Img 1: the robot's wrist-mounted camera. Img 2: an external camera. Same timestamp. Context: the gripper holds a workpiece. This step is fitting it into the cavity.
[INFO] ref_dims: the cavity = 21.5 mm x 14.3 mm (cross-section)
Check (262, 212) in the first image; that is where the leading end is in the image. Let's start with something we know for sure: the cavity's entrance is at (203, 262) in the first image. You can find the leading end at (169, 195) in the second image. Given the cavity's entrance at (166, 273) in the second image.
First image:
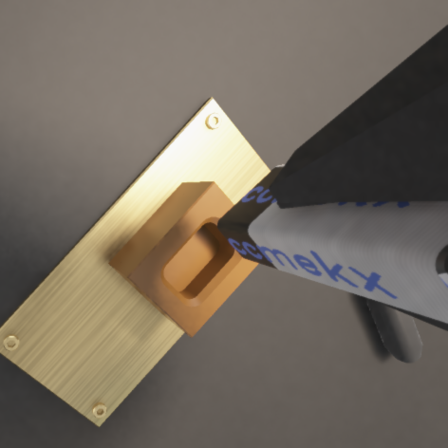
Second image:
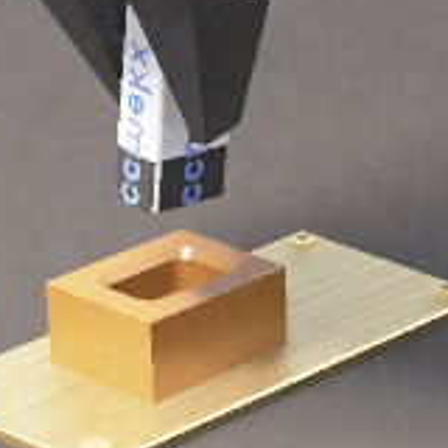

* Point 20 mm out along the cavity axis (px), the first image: (255, 282)
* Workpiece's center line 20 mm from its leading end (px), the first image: (353, 220)
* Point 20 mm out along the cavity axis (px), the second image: (162, 176)
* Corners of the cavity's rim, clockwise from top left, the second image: (99, 280), (180, 247), (232, 266), (151, 299)
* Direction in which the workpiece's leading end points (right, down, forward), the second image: [-0.10, 0.90, 0.43]
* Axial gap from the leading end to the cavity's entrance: 22.4 mm
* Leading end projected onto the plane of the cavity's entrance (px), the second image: (173, 306)
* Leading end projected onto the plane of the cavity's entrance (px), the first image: (199, 206)
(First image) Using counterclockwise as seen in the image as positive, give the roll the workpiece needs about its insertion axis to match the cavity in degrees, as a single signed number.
3
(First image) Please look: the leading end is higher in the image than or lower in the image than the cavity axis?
Higher
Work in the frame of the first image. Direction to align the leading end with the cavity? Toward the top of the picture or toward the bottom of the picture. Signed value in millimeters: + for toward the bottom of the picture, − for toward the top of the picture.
15.0
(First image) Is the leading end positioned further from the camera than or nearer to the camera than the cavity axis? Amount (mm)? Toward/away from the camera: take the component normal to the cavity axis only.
Nearer, 5.9 mm
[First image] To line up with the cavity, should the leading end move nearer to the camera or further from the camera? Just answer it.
Further
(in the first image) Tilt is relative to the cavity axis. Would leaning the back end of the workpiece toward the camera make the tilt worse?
Yes
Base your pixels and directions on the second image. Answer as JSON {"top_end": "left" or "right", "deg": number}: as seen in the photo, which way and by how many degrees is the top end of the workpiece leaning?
{"top_end": "right", "deg": 6}
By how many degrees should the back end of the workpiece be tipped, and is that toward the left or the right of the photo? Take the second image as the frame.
6°, toward the left.
